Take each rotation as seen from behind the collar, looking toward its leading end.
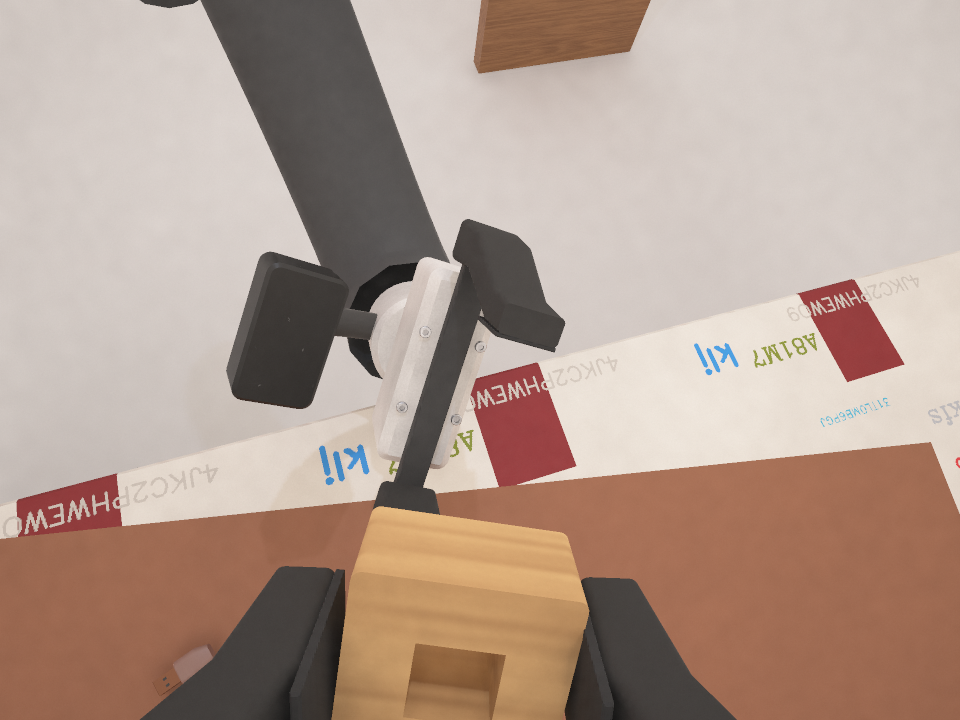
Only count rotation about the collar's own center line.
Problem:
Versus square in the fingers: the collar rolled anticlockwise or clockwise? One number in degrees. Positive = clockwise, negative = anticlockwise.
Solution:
+7

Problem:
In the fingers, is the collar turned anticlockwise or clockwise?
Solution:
Clockwise
